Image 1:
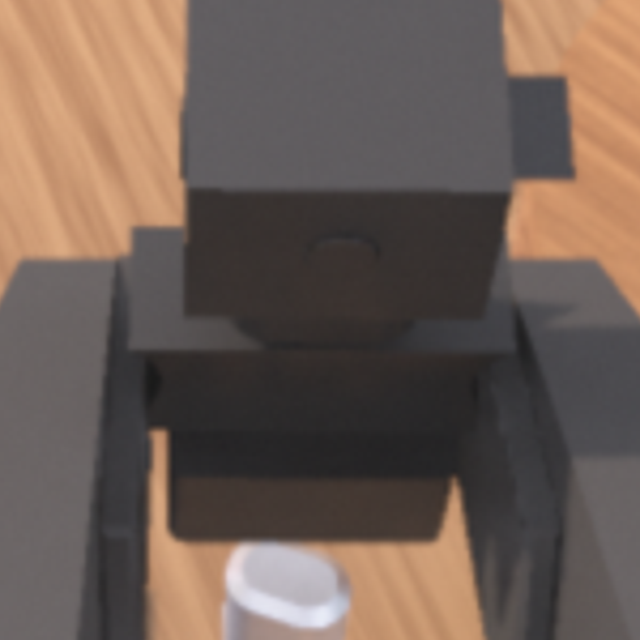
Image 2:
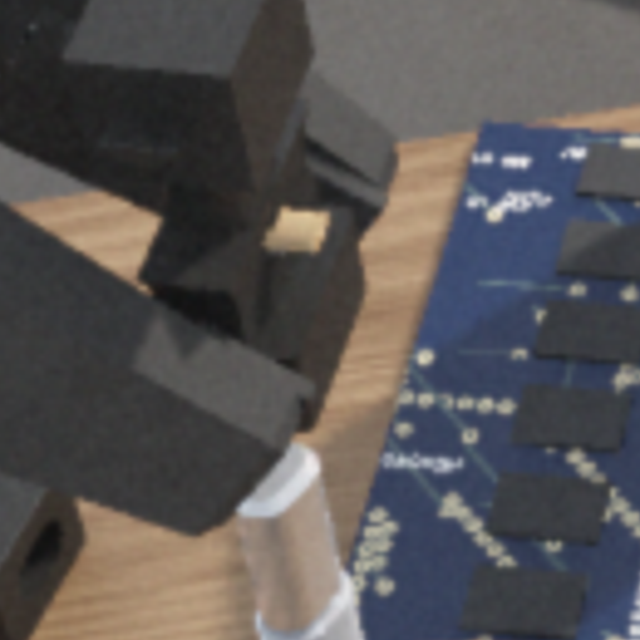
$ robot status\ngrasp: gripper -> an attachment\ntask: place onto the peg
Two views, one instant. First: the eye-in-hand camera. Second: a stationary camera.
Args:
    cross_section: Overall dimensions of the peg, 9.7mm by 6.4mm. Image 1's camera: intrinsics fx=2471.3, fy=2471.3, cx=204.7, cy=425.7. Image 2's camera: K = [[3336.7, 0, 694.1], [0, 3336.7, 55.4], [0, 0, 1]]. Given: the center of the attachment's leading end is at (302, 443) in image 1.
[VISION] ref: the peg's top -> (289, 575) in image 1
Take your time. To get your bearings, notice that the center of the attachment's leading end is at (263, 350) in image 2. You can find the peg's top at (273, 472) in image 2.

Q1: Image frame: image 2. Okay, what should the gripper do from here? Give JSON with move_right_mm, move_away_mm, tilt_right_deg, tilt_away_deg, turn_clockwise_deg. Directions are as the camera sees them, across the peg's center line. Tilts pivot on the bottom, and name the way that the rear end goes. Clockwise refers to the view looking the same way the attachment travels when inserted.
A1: {"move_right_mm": -1.7, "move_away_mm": 1.1, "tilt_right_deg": 1, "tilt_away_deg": 0, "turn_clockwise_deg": 20}
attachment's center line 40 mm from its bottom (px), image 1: (340, 123)
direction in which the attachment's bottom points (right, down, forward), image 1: [-0.02, 0.45, 0.89]
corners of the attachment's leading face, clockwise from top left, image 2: (215, 266), (371, 284), (313, 437), (152, 417)
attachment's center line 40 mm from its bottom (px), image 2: (187, 38)
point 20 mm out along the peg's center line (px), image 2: (240, 334)
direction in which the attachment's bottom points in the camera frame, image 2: [0.07, 0.72, 0.69]
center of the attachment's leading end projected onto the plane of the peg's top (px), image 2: (292, 476)
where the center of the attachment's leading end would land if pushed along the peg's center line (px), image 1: (292, 551)
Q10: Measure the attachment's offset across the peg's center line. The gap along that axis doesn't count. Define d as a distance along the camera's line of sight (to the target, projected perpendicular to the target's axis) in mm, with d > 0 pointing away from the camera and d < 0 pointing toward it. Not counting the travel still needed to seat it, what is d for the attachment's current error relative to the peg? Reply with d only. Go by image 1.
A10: 2.0
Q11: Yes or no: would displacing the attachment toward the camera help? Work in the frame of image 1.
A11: Yes
